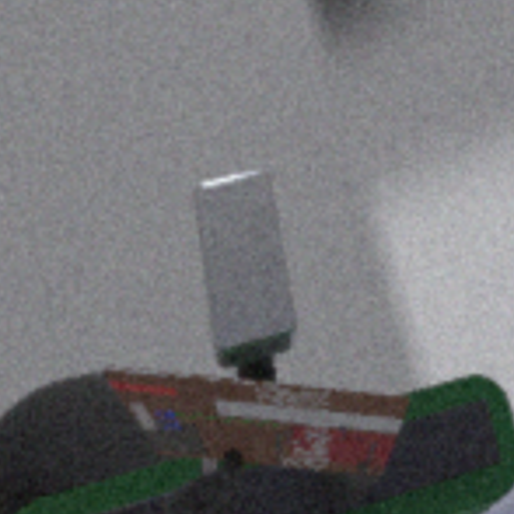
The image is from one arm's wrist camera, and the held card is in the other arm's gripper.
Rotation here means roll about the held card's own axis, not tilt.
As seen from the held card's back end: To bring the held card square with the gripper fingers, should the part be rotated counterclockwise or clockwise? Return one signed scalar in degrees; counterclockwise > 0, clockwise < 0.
-20
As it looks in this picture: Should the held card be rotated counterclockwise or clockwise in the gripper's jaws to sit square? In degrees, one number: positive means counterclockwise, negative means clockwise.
+20
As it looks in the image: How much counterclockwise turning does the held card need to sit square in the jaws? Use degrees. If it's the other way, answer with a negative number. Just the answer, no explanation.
+20
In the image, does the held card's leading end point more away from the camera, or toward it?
Toward
